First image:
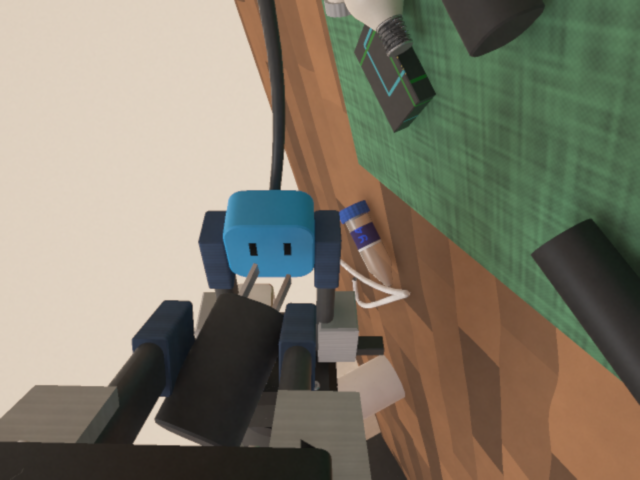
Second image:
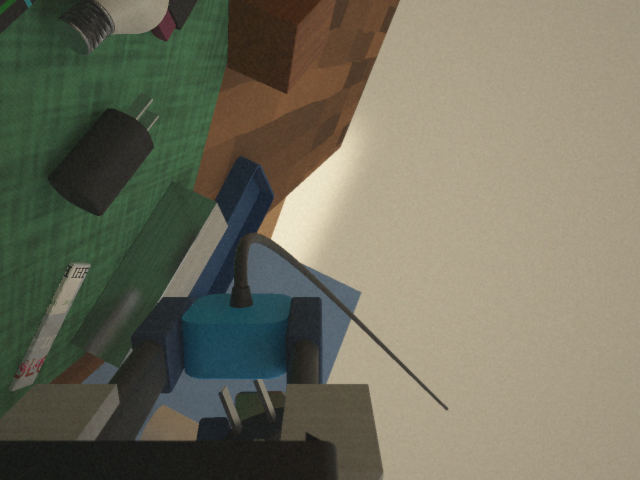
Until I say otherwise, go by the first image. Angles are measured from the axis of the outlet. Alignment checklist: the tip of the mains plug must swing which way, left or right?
left
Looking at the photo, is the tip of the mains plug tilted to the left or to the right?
To the right.
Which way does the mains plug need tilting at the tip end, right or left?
Left
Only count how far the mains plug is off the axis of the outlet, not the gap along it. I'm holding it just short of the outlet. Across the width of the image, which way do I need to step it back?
To the left.
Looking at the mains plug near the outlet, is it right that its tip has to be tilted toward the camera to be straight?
No
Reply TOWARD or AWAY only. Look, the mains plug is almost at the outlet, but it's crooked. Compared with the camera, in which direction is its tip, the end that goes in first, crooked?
TOWARD
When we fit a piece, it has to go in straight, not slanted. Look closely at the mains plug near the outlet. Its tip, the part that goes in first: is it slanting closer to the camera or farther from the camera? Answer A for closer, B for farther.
A
